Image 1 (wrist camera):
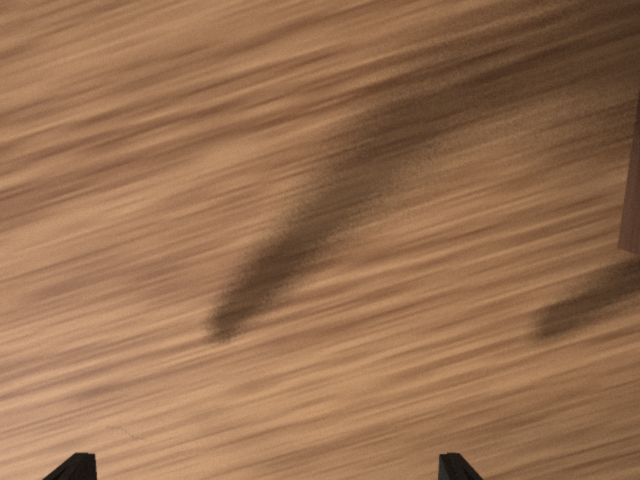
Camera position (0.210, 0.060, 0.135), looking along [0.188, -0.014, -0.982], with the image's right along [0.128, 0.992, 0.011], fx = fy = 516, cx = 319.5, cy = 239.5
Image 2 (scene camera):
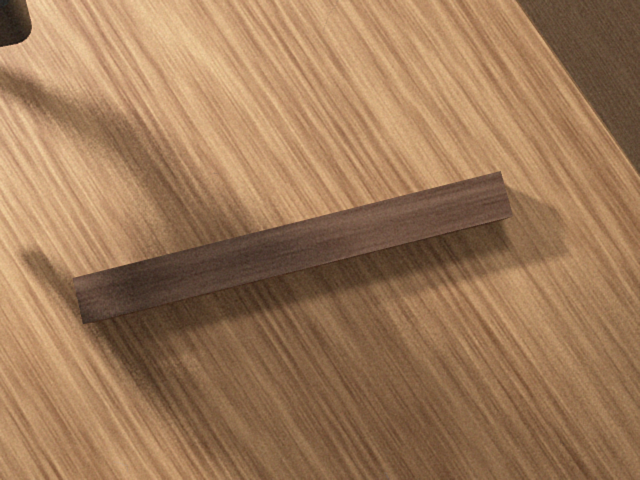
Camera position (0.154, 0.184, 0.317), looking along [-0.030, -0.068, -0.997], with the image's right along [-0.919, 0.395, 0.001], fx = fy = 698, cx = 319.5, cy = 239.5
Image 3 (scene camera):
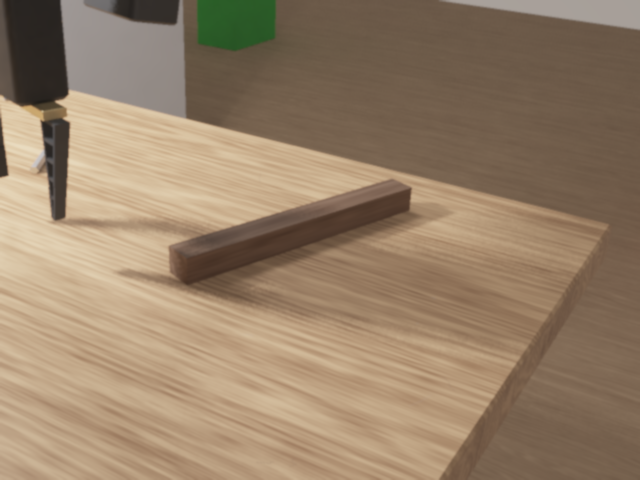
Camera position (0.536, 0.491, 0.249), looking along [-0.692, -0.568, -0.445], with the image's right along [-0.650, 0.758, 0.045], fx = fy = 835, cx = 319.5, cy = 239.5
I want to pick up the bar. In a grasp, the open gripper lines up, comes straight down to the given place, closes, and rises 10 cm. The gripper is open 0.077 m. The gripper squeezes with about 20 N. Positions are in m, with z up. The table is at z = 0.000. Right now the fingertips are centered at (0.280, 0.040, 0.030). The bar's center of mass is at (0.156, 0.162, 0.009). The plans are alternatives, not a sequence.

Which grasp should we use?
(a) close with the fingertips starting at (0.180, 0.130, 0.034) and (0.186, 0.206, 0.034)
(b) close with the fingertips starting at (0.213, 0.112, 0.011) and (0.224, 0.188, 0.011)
(b)
